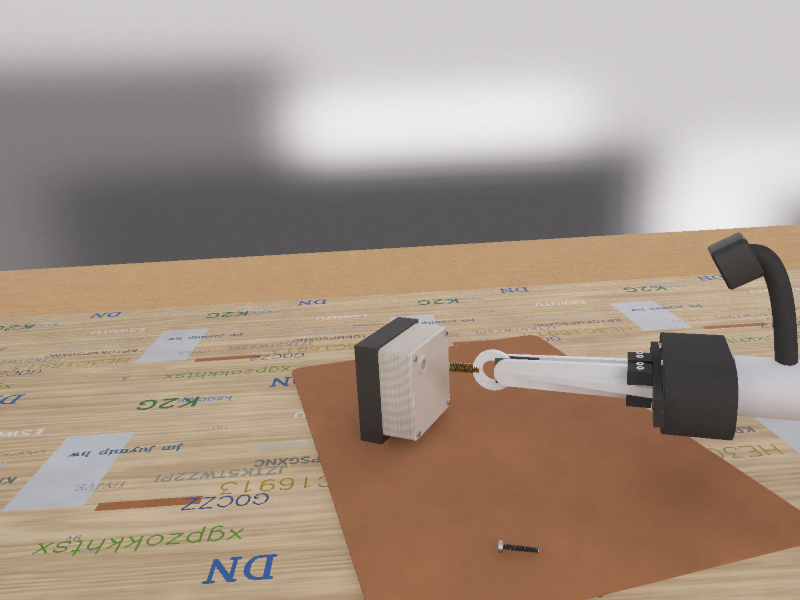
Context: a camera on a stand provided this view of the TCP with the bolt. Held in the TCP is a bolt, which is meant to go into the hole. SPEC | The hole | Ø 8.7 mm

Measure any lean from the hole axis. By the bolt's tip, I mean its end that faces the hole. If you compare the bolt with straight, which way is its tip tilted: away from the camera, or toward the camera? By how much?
Toward the camera, 7.0 degrees

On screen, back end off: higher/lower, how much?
Higher, 3.4°

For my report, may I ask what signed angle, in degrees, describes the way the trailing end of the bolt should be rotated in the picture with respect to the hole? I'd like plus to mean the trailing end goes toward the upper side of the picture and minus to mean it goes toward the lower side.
-3.4°

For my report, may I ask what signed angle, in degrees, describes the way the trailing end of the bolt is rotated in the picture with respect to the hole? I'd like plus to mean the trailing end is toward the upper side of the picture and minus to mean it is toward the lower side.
+3.4°
